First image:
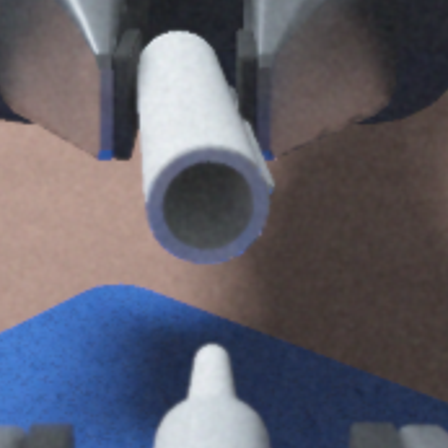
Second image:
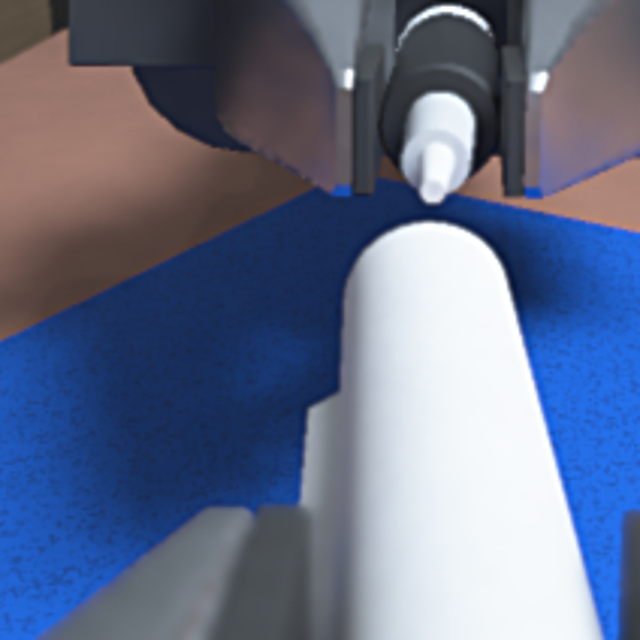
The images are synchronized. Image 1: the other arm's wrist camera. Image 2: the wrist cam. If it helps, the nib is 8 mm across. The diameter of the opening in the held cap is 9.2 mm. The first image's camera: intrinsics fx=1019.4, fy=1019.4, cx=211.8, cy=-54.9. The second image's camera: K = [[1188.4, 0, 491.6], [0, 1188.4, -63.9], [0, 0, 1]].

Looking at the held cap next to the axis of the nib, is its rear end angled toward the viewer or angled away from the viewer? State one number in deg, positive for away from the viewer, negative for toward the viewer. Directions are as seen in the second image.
1
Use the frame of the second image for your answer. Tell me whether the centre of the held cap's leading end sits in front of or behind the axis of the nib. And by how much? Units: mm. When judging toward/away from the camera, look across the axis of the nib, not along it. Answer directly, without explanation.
In front, 0.3 mm
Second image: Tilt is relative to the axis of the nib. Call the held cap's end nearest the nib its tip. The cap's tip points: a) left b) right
a
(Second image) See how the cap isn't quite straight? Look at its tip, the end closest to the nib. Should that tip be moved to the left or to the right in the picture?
Right
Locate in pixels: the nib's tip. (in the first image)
(212, 360)
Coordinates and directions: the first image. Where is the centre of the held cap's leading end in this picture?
(208, 205)
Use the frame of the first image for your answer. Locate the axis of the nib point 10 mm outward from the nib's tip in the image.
(212, 292)
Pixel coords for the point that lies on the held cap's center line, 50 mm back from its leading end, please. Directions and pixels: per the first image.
(179, 76)
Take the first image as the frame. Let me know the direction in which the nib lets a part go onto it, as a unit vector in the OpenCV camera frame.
[0.00, 0.16, -0.99]
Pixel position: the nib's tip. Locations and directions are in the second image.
(433, 190)
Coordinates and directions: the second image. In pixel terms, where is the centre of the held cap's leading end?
(426, 299)
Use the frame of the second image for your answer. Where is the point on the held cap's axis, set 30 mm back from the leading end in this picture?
(454, 554)
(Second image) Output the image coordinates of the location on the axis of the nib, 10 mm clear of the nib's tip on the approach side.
(429, 226)
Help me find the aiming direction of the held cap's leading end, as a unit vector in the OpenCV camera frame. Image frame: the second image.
[-0.10, -0.14, 0.99]
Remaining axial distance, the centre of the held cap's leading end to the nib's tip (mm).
26.9 mm
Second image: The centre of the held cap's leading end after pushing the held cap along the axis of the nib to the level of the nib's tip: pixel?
(437, 188)
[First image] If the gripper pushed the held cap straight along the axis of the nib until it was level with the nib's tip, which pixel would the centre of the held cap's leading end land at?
(206, 357)
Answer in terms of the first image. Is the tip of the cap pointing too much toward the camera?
Yes
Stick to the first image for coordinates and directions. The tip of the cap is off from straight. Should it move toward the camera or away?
away
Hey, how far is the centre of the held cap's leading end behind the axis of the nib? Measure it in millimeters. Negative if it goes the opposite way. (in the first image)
-0.2
